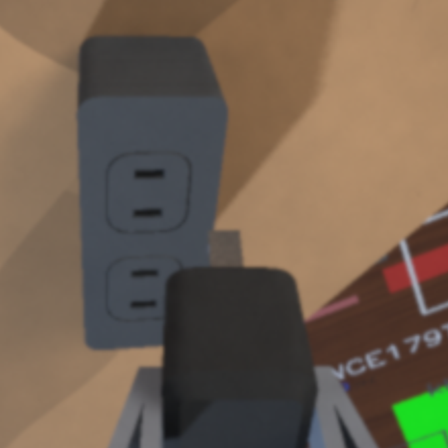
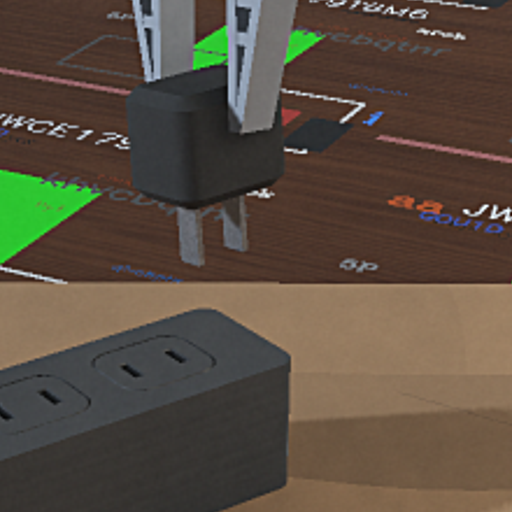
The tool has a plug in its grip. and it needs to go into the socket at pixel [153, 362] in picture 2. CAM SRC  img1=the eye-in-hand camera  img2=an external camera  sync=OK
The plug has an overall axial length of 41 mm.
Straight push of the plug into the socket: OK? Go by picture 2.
Not yet. Swing the plug's back end 4° to the right and 6° toward the viewer, pivoting on its tip. Twist it 4° clockwise, as seen from its back end. Shift the plug 14 mm to the left and 6 mm away from the viewer. Then push it straight in.
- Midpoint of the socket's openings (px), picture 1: (148, 194)
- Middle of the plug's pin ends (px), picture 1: (222, 253)
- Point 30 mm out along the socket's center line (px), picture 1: (160, 284)
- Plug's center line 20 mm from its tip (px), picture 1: (228, 333)
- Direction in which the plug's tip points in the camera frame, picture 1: [0.00, -0.53, 0.85]
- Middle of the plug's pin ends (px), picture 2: (214, 256)
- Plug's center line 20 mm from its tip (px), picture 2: (208, 171)
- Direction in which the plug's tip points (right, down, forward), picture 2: [0.09, 0.95, 0.30]
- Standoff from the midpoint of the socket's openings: 30 mm
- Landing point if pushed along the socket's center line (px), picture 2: (213, 374)
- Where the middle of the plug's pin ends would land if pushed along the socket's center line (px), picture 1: (200, 168)
